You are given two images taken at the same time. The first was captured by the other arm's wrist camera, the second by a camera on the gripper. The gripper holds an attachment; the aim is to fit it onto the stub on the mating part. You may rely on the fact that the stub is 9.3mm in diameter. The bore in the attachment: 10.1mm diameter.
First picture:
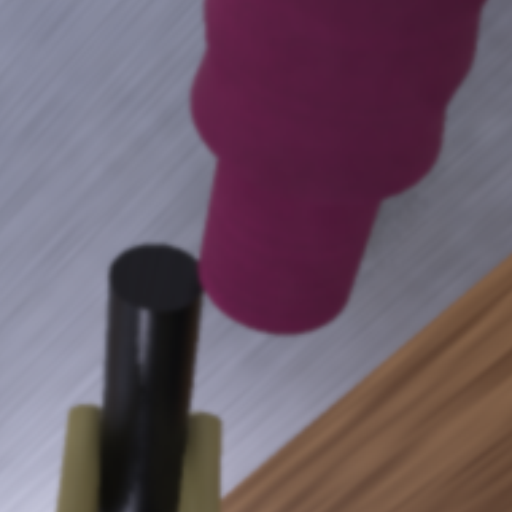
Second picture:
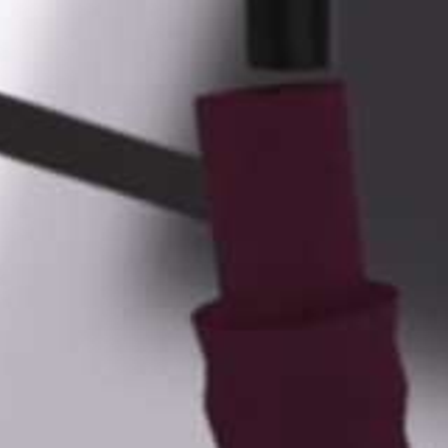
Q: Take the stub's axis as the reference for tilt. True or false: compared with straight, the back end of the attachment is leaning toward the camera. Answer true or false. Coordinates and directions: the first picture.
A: true
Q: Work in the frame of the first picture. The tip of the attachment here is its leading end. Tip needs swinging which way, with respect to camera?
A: Toward the camera.
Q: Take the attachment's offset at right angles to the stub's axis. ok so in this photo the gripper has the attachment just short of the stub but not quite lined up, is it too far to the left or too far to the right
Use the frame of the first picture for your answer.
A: too far to the right
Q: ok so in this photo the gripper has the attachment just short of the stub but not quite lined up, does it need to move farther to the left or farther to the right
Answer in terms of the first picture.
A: farther to the left
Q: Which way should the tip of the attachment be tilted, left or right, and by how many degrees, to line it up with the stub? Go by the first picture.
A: Right, 3 degrees
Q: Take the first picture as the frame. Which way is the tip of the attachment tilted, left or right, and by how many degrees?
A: Left, 3 degrees
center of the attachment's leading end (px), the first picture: (274, 274)
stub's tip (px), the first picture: (157, 276)
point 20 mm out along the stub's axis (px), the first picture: (170, 107)
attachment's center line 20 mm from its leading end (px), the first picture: (313, 123)
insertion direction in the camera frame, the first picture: [-0.06, 0.77, 0.64]
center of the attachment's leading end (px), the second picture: (268, 88)
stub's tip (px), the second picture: (289, 66)
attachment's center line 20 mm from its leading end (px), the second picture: (293, 290)
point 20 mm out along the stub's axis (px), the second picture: (291, 252)
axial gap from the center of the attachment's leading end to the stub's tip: 1 mm
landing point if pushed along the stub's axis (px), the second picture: (268, 77)
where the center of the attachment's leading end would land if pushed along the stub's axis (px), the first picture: (273, 282)
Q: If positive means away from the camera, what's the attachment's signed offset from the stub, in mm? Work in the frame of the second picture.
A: -11 mm
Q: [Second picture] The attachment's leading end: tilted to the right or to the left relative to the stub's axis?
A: left
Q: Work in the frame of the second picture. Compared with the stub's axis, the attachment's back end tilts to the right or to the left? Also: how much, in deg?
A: 6 degrees right
